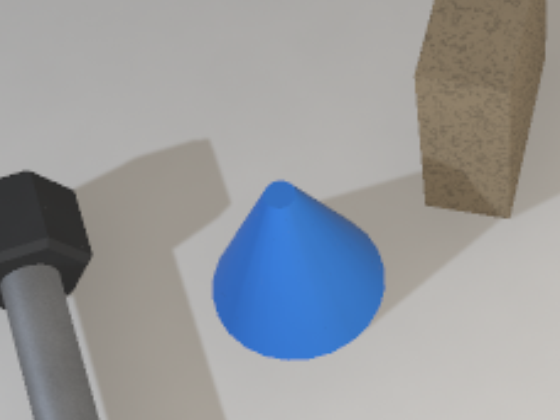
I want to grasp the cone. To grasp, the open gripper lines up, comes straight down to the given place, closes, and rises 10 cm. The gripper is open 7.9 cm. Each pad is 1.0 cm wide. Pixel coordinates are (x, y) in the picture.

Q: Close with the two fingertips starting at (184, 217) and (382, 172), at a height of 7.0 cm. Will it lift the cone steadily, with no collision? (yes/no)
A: yes
